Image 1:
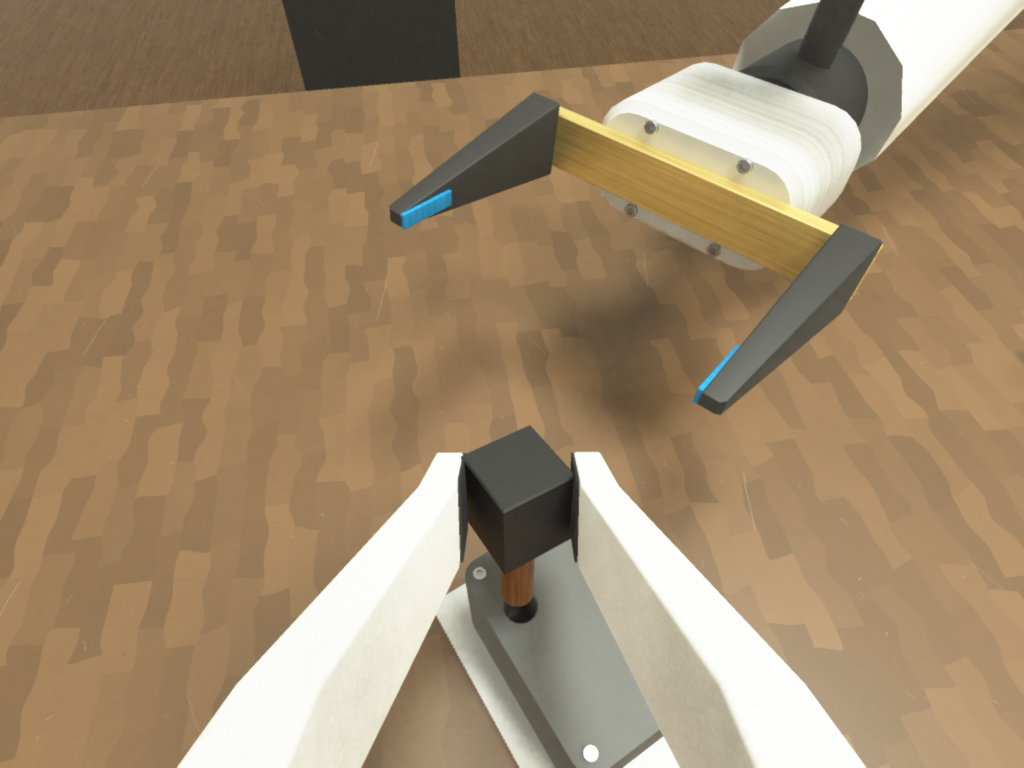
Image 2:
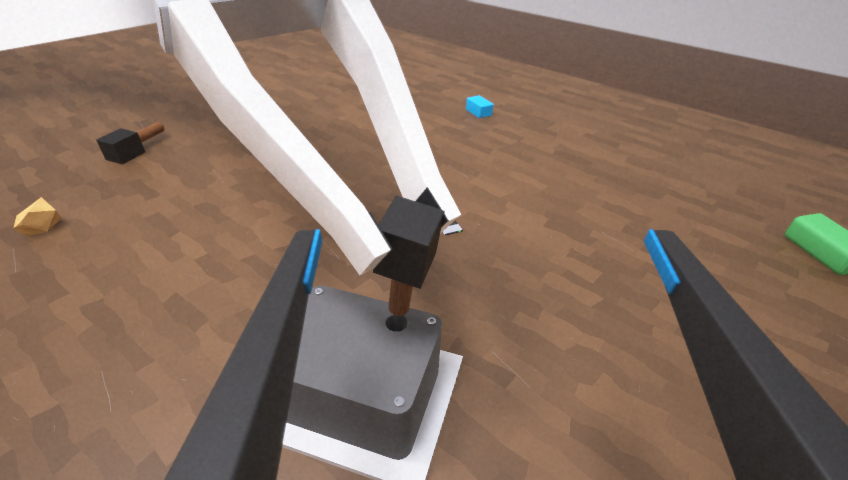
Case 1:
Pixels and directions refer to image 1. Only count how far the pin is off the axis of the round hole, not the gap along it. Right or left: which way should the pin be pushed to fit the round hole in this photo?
It should be pushed to the right.
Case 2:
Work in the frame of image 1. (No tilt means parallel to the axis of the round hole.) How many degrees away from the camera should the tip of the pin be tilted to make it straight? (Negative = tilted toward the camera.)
9°
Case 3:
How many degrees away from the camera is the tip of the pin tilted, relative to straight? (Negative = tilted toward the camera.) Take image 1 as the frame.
-9°
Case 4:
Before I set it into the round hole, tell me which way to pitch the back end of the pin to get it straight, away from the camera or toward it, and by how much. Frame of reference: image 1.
Toward the camera by 9°
